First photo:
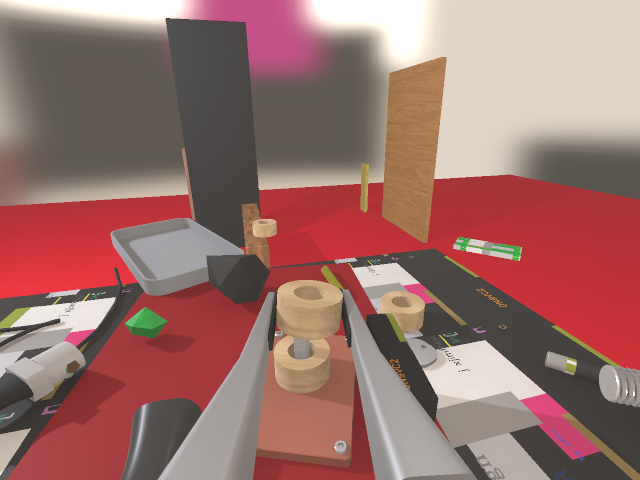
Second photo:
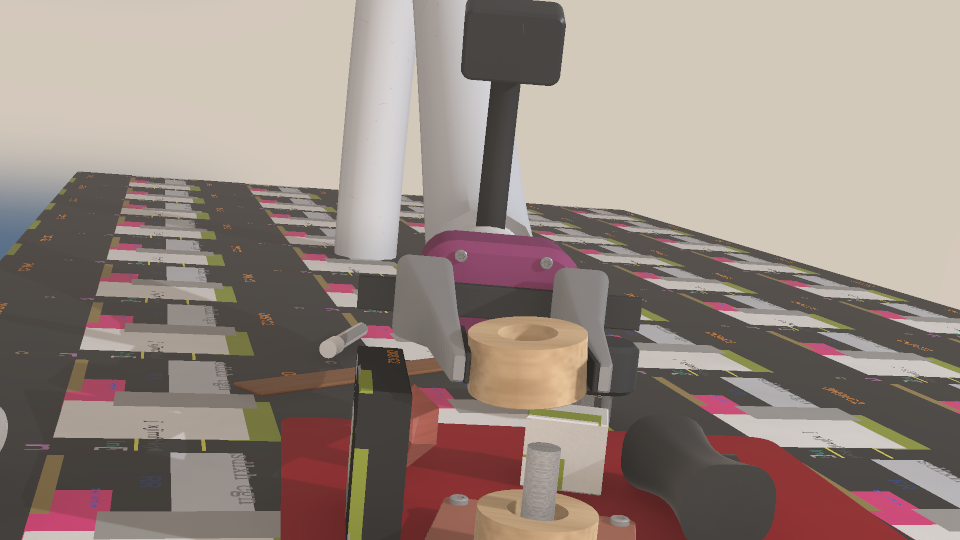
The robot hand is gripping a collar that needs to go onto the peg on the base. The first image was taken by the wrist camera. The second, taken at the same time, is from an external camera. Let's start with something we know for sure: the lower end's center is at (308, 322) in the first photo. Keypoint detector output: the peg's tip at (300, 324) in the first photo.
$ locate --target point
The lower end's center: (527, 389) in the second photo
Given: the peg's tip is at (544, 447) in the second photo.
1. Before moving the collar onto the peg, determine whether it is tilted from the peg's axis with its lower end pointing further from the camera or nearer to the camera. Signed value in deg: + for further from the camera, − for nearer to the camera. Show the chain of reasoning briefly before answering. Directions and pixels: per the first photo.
If it were straight, the collar would be seen about 55° from end-on
It's seen about 61° from end-on
Its top leans 61 - 55 = 6° further from the camera, so its lower end points nearer to the camera
Answer: -6

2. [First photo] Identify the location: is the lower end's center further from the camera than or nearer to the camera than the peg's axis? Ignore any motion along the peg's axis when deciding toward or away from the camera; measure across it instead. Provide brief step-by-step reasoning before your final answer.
The first photo: lower end at (308, 322), peg at (300, 324)
The second photo: lower end at (527, 389), peg at (544, 447)
Let g be the gap along the axis, d the offset away from the first photo's camera, and s the offset to the right in the first photo
s ≈ 4.4 mm
In the first photo it looks 1.0 mm out along the axis: 0.82 g + 0.57 d - 0.01 s = 1.0
In the second photo it looks 16.7 mm out along the axis: 0.96 g - 0.27 d - 0.04 s = 16.7
Solving: g = 12.9 mm, d = -16.7 mm
Answer: Nearer

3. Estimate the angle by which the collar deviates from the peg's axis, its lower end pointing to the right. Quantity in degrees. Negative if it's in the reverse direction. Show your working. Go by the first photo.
Lower end at (308, 322)
10 mm back along its center line: (309, 306)
If it were straight, that would be at (307, 307)
The difference has a component of 1.7 px to the right
At about 1.79 px/mm, that's 1.7 / 1.79 = 0.9 mm
Its top leans asin(0.9 / 10) = 5° that way, so its lower end points to the left
Answer: -5

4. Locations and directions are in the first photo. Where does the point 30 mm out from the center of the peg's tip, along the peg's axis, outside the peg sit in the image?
(299, 282)

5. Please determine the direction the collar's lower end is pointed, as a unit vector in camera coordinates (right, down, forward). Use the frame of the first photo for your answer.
[-0.07, 0.97, 0.25]

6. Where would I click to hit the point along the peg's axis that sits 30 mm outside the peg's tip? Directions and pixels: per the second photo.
(554, 347)

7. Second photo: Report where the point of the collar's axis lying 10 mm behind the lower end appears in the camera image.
(527, 358)

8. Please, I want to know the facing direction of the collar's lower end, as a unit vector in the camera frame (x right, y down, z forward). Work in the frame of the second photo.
[-0.01, 0.97, 0.23]

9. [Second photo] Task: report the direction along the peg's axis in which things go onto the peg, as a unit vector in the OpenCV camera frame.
[-0.09, 0.99, 0.14]

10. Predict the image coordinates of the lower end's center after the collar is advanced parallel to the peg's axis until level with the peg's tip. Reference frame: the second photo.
(522, 430)

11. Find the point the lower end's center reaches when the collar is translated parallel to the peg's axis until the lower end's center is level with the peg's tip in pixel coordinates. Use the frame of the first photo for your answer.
(308, 341)

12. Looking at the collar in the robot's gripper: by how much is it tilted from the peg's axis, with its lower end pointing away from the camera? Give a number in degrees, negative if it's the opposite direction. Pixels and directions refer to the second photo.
6

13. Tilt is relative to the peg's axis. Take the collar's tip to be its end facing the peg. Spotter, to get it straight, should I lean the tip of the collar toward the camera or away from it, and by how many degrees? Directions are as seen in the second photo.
Toward the camera, 6°

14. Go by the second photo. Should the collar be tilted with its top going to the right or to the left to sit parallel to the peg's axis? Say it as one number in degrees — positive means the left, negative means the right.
-5

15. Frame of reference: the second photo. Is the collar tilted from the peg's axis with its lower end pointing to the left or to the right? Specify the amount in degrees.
5° right
